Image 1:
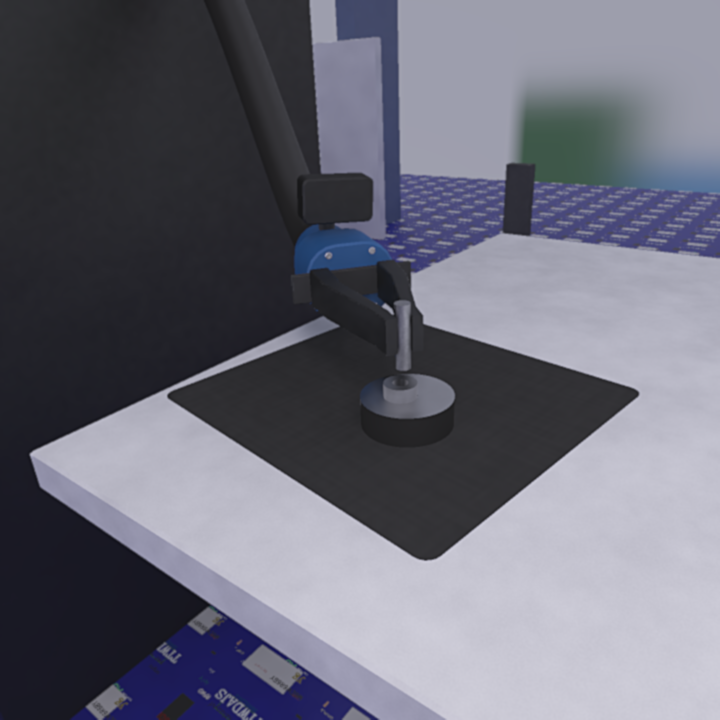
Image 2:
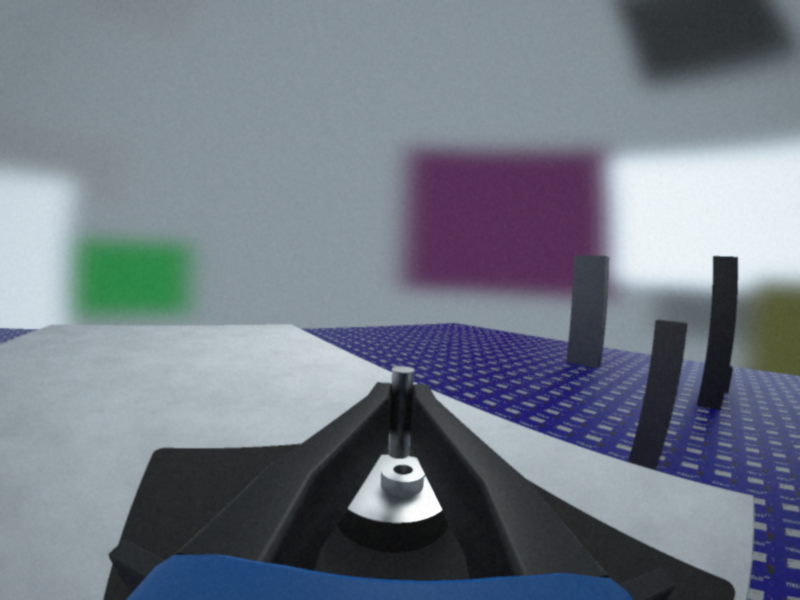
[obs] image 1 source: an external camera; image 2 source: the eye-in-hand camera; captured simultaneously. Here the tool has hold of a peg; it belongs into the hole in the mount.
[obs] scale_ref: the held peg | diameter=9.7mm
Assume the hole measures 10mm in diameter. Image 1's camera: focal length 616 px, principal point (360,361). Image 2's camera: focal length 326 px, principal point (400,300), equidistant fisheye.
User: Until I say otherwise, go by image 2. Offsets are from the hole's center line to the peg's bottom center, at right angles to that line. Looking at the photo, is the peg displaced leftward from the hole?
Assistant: Yes

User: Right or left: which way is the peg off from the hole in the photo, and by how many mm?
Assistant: Left, 2.5 mm

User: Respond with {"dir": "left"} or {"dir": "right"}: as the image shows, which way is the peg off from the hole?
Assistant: {"dir": "left"}
